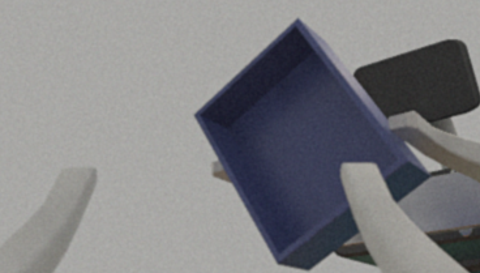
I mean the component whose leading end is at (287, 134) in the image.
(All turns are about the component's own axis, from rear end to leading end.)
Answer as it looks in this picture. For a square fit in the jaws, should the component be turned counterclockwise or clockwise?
Clockwise
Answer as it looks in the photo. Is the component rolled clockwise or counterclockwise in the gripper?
Counterclockwise
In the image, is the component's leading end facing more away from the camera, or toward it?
Toward
